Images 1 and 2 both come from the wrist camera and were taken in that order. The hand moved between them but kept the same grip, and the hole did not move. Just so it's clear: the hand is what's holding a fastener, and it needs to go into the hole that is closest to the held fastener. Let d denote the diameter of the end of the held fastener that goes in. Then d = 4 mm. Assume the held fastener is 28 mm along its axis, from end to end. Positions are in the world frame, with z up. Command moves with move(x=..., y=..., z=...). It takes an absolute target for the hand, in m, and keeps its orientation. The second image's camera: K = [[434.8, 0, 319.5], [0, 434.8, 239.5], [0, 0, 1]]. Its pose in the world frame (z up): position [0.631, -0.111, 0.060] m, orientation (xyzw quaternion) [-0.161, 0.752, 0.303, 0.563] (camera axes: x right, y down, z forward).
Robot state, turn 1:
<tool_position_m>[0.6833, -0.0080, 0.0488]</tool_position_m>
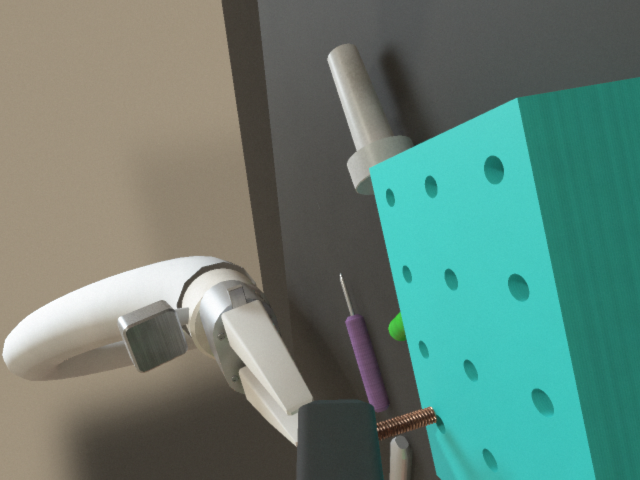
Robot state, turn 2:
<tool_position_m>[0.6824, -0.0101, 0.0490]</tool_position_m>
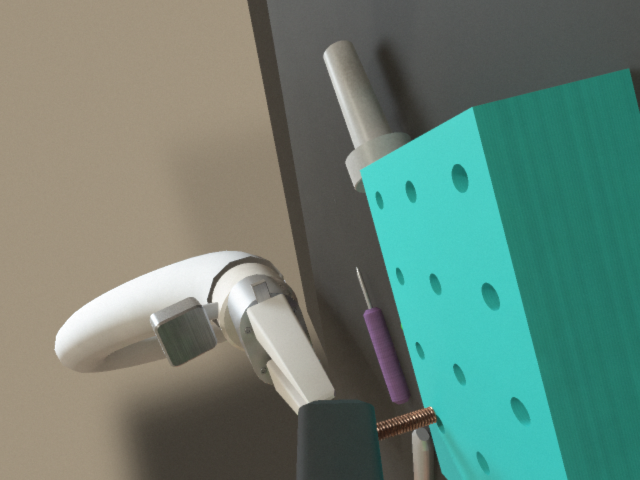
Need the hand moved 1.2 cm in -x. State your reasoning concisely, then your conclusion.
Now at [0.6824, -0.0101, 0.0490]
Move by [-0.0120, 0.0000, 0.0000]
x: 0.6824 - 0.0120 = 0.6704
y: -0.0101 + 0.0000 = -0.0101
z: 0.0490 + 0.0000 = 0.0490
Answer: move(x=0.6704, y=-0.0101, z=0.0490)
